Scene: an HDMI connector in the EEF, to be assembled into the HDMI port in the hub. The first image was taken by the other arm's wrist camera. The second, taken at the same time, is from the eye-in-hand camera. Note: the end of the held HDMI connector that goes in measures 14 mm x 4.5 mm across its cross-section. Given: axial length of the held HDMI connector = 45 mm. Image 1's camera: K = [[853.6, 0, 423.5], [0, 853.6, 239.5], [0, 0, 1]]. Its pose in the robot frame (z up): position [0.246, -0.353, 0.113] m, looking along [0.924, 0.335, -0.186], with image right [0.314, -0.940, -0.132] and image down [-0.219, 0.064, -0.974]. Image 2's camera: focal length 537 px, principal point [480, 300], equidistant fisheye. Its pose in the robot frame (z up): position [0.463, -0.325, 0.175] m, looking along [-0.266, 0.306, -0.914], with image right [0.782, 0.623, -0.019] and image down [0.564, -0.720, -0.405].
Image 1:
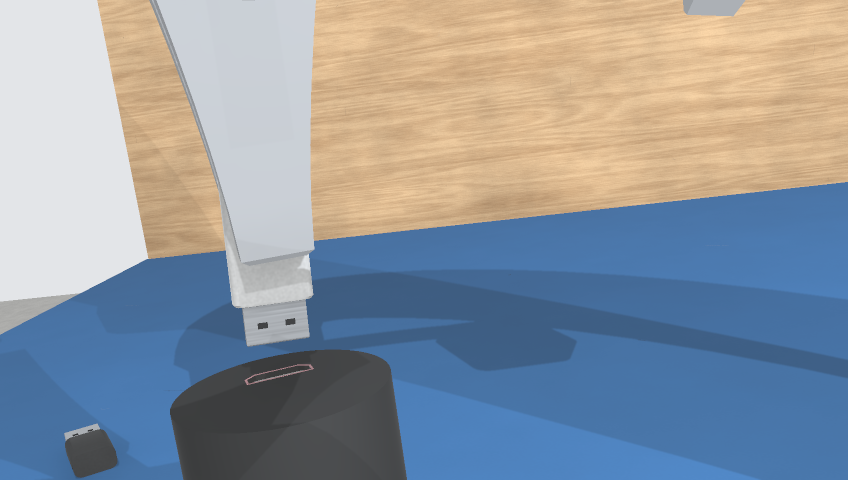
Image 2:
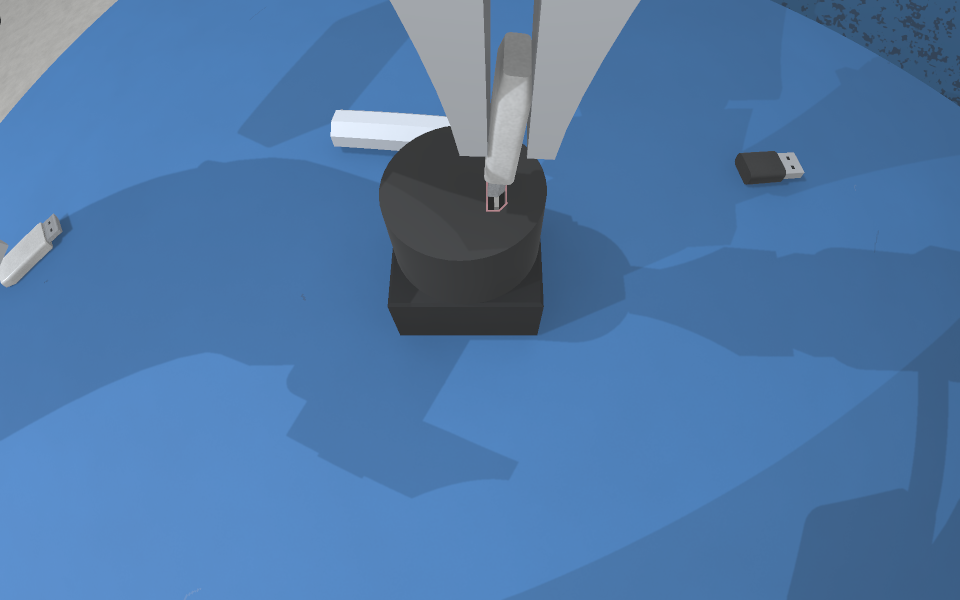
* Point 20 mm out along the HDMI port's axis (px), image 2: [497, 142]
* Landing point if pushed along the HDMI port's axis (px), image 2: [496, 191]
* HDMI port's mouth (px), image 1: [278, 373]
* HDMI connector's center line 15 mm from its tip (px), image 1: [270, 275]
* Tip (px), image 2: [496, 175]
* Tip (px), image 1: [277, 340]
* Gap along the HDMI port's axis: 8 mm
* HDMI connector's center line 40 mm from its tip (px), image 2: [514, 71]
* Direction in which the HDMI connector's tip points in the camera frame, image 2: [-0.07, 0.34, 0.94]
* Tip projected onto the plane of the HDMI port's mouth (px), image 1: [283, 372]
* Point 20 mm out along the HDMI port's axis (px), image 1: [263, 288]

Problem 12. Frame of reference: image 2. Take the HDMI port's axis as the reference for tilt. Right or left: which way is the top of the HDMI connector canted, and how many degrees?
Right, 5 degrees

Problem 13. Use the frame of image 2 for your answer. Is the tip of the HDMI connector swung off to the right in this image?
No.

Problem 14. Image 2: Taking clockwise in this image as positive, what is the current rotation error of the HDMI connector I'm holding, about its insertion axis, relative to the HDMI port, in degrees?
+3°

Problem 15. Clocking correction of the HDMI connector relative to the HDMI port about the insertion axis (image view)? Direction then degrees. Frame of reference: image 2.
CCW 3 deg

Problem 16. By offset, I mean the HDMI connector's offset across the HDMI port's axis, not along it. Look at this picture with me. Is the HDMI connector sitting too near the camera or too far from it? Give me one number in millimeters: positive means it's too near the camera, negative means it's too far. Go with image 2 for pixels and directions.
+1 mm

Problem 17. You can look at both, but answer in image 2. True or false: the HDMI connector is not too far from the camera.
True

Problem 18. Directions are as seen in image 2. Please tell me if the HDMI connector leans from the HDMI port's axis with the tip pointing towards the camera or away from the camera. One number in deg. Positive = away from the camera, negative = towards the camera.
4
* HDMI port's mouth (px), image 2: [496, 188]

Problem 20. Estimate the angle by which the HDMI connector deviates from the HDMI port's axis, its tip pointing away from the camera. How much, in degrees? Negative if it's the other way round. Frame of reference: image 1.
-5

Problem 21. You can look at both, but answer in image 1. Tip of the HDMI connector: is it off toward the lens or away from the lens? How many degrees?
Toward the lens, 5°
